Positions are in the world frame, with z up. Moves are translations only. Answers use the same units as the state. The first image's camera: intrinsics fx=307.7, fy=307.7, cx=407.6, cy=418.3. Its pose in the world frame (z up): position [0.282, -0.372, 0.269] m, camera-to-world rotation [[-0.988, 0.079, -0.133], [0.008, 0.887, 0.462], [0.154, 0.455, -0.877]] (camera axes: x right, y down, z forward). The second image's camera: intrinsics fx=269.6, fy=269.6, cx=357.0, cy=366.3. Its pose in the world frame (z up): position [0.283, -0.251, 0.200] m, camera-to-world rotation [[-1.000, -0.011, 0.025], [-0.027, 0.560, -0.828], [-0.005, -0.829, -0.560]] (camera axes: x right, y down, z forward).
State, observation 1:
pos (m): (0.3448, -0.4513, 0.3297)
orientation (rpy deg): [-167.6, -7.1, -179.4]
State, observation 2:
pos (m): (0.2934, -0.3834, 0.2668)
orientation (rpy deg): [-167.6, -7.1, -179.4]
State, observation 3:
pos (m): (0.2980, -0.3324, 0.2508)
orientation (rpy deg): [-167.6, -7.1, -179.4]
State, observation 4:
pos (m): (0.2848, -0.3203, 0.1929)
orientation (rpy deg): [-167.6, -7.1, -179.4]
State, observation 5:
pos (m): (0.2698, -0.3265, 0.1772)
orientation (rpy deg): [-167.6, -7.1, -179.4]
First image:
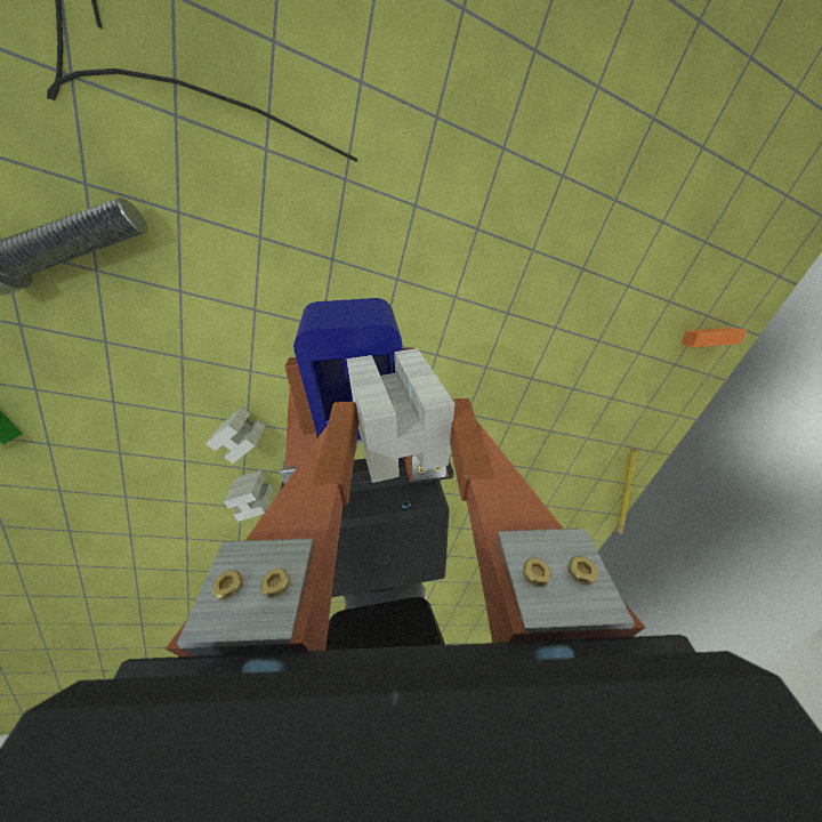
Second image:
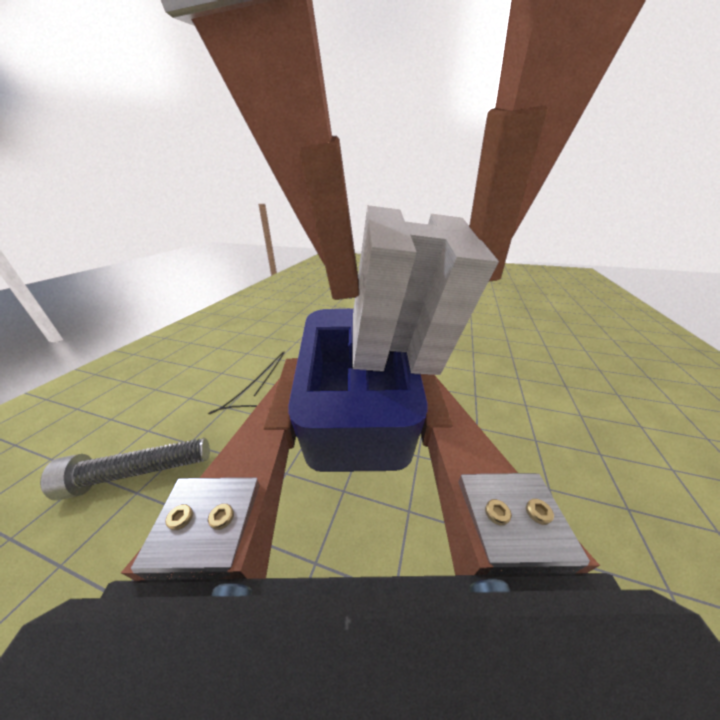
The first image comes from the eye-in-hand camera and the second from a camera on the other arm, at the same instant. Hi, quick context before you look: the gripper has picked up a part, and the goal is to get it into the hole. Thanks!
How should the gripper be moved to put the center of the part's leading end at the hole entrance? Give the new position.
(0.2811, -0.3233, 0.1743)

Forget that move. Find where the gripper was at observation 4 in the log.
(0.2848, -0.3203, 0.1929)
